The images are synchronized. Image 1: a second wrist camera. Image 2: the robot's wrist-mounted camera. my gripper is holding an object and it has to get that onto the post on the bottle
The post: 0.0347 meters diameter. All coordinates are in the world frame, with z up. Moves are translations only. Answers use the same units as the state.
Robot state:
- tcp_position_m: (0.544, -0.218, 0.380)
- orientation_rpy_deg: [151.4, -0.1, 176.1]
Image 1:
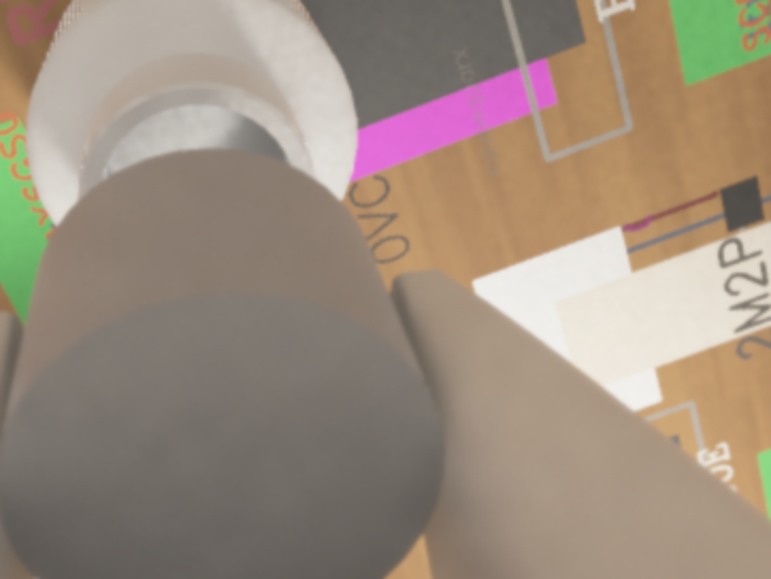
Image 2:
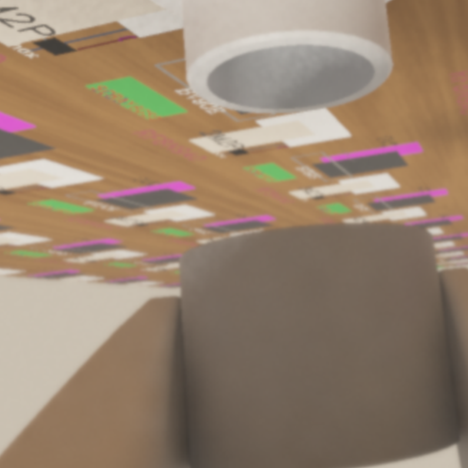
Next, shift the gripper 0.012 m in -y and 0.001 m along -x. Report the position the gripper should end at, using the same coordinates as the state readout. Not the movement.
(0.543, -0.230, 0.380)
